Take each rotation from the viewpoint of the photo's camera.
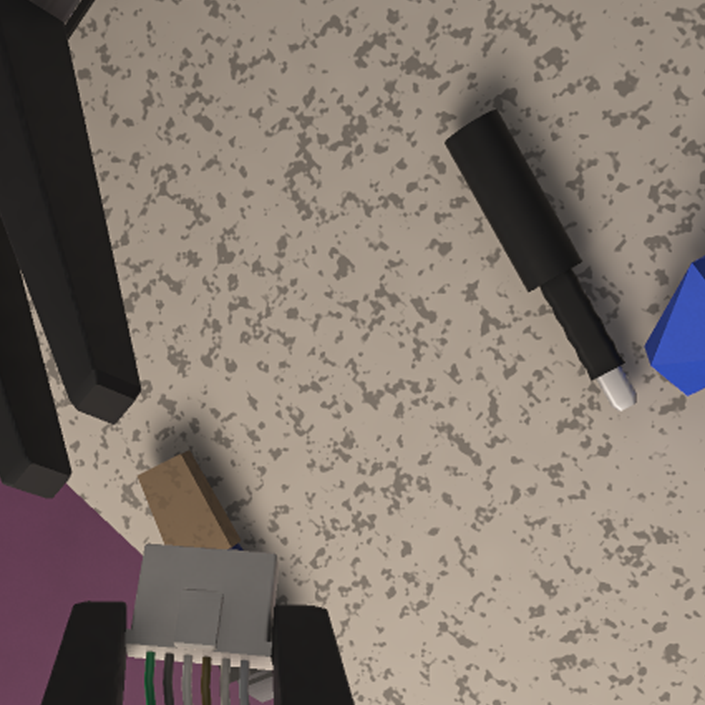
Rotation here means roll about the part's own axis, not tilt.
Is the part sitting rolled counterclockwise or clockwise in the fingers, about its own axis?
counterclockwise
